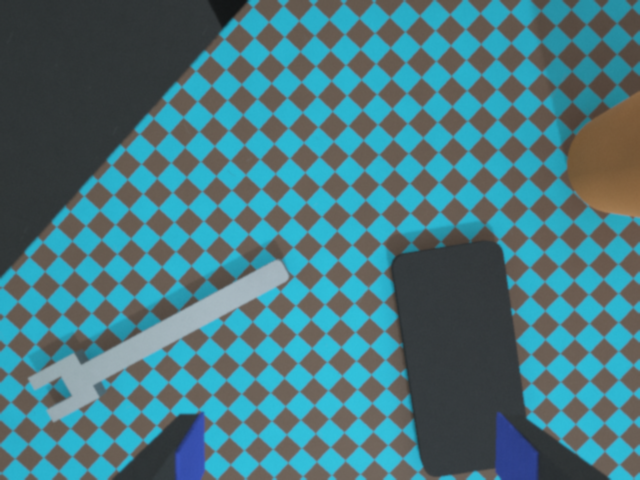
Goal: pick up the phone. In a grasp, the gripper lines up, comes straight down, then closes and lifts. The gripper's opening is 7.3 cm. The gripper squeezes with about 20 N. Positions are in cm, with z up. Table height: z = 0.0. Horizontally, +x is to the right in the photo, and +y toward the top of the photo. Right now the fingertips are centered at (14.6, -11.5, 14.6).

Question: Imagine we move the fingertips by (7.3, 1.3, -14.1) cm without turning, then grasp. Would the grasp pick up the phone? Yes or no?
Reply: Yes

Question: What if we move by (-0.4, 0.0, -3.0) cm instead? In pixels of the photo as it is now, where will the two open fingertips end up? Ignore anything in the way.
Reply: (218, 389) and (441, 390)

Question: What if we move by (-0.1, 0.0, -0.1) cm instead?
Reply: (202, 439) and (491, 440)

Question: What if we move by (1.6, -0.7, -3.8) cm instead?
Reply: (284, 398) and (493, 399)

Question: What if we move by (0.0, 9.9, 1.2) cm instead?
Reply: (182, 9) and (530, 10)

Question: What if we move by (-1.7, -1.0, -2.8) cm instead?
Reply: (178, 422) and (402, 423)

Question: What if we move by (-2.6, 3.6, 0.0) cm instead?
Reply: (98, 297) and (394, 298)

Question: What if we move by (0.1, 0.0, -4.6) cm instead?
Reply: (245, 371) and (443, 372)
